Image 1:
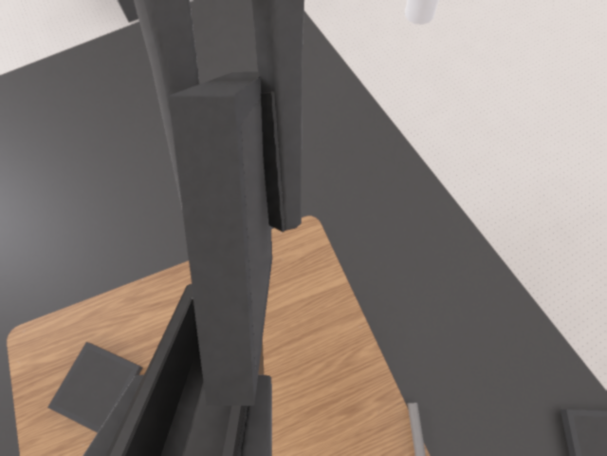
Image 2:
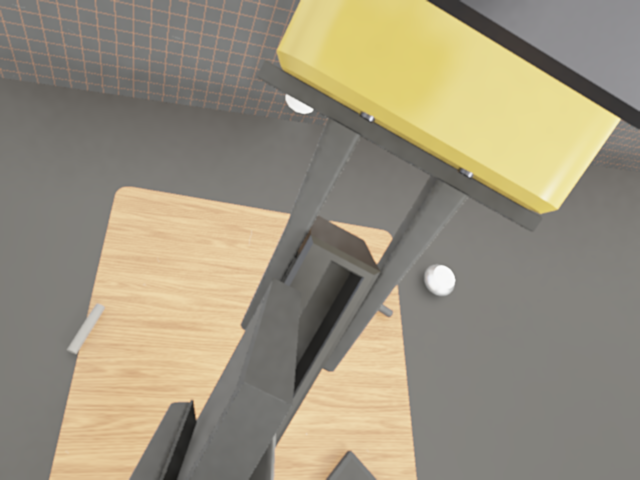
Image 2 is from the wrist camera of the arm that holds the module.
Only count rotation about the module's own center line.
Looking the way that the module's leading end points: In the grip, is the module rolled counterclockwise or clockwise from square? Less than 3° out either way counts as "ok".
clockwise
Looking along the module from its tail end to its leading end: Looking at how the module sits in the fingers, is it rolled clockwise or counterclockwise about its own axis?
clockwise
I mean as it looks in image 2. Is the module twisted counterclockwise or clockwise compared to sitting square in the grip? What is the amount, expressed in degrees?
clockwise, 30°
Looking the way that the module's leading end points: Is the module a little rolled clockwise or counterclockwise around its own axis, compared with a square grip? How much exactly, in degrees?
clockwise, 30°
